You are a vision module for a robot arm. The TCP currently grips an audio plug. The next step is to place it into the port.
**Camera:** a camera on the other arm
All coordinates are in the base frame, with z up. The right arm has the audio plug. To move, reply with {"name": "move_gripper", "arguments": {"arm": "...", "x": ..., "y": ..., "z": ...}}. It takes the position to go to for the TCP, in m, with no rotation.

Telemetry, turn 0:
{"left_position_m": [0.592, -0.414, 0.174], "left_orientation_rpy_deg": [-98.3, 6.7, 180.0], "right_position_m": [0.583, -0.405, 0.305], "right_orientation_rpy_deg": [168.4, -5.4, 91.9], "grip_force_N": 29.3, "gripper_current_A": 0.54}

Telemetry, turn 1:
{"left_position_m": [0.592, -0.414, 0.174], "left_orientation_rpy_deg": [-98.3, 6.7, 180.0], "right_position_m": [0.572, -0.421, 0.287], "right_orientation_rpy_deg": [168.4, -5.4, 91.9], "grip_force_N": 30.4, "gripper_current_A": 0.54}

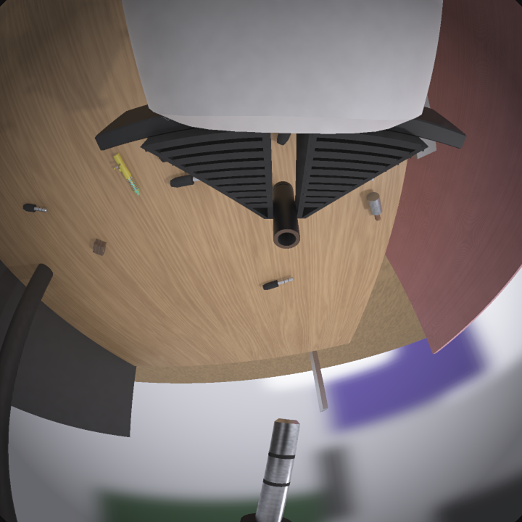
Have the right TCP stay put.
{"name": "move_gripper", "arguments": {"arm": "right", "x": 0.572, "y": -0.421, "z": 0.287}}
